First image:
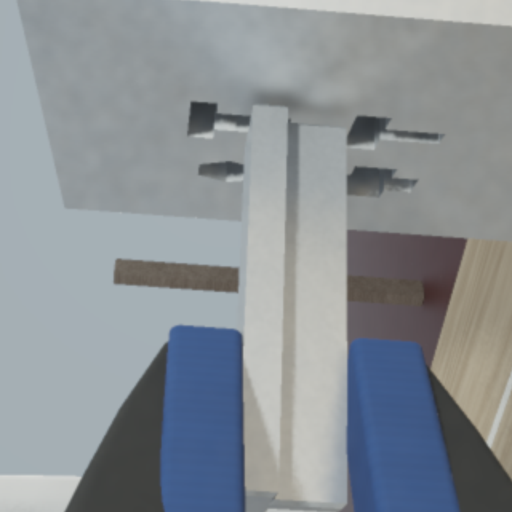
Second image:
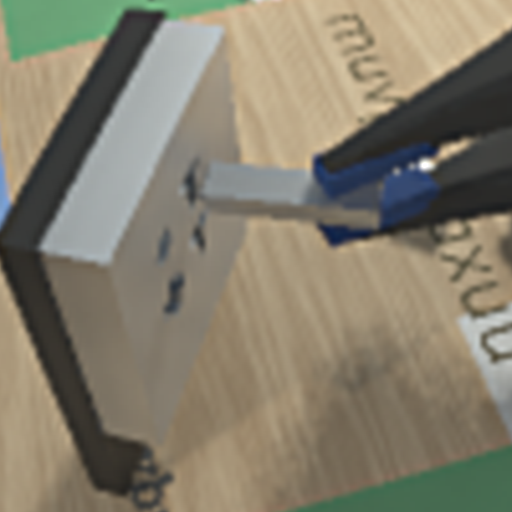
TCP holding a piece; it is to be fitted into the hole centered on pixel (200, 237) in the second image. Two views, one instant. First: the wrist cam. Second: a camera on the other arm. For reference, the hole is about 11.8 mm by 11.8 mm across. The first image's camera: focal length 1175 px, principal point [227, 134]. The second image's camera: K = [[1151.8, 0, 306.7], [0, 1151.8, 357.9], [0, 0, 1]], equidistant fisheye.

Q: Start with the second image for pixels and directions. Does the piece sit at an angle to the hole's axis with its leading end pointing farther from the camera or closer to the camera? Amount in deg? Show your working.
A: If it were straight, the piece would be seen about 73° from end-on
It's seen about 78° from end-on
Its tail end leans 78 - 73 = 5° farther from the camera, so its leading end points closer to the camera
So: Closer, 5 degrees
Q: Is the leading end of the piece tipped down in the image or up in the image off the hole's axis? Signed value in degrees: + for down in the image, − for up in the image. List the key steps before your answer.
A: Leading end at [206, 193]
30 mm back along its center line: [322, 203]
If it were straight, that would be at [319, 214]
The difference has a component of 11.2 px up in the image
At about 3.97 px/mm, that's 11.2 / 3.97 = 2.8 mm
Its tail end leans asin(2.8 / 30) = 5° that way, so its leading end points down in the image
So: 5
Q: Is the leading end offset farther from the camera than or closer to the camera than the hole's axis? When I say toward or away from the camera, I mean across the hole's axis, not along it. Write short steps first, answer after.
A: The second image: leading end at [206, 193], hole at [200, 237]
The first image: leading end at [296, 128], hole at [395, 135]
Let g be the gap along the axis, d the offset away from the second image's camera, and s the offset downward in the second image
s ≈ -11.6 mm
In the second image it looks -0.5 mm out along the axis: 0.96 g + 0.29 d + 0.01 s = -0.5
In the first image it looks -11.9 mm across the axis (right is positive): 0.89 d + 0.45 s = -11.9
Solving: g = 1.9 mm, d = -7.5 mm
So: Closer
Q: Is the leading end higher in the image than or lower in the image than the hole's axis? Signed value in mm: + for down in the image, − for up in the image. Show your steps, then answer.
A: Leading end at [206, 193], hole at [200, 237]
Gap along the axis ≈ 1.8 mm
Pushed straight in, it lands at [200, 192]
Its miss has a component of 44.6 px up in the image
Scale that way ≈ 3.84 px/mm
Offset = 44.6 / 3.84 = 11.6 mm
So: -11.6
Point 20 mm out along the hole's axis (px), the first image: [394, 291]
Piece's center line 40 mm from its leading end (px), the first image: [289, 463]
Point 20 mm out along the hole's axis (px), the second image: [272, 251]
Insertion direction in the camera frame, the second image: [-0.96, -0.21, 0.18]
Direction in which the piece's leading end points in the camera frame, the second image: [-0.99, -0.11, 0.11]
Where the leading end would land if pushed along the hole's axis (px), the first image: [297, 114]
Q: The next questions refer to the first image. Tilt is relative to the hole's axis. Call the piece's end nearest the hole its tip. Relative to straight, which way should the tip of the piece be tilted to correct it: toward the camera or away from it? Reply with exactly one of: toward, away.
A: toward
